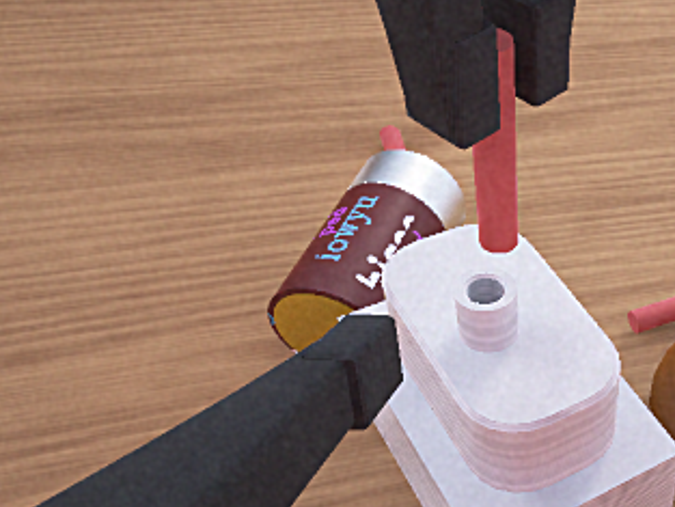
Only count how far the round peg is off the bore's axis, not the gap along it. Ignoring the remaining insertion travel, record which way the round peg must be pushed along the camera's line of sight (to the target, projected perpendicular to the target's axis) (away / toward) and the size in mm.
Away, 2.2 mm
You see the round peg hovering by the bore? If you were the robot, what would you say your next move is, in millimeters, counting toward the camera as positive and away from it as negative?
-2.2 mm
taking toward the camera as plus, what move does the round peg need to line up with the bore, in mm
-2.2 mm
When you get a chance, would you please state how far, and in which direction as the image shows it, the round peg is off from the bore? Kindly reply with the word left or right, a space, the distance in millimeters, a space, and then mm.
right 3.3 mm
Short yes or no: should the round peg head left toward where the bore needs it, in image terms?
Yes
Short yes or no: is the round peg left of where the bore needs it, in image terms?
No
